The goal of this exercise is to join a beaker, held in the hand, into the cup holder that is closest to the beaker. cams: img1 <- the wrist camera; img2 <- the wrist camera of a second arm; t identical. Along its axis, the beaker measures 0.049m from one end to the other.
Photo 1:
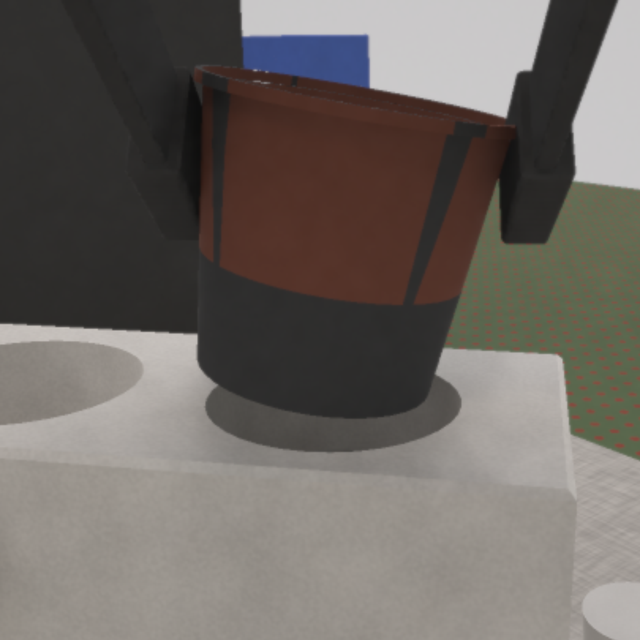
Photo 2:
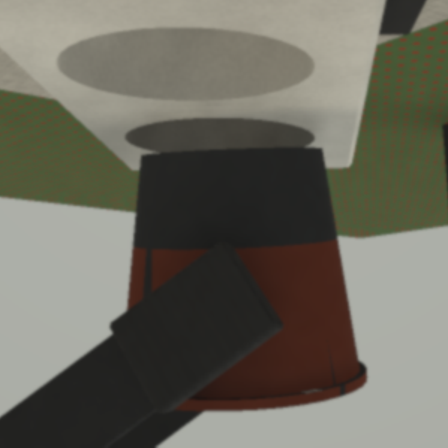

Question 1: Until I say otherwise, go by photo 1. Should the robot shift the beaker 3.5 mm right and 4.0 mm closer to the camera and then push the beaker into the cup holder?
No. Tilt the beaker's back end 9 degrees left, pivoting on its leading end. Then make that move, and guide it straight in.
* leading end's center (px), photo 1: [314, 369]
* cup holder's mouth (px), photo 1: [334, 398]
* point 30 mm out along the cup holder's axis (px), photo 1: [334, 230]
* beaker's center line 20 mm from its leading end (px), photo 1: [332, 262]
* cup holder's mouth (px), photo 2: [219, 139]
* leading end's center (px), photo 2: [231, 152]
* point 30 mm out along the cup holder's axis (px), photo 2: [219, 271]
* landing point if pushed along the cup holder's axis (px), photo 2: [231, 135]
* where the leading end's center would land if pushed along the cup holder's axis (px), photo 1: [314, 390]
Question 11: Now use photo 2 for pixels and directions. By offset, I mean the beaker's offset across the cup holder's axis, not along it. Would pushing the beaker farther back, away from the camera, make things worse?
No
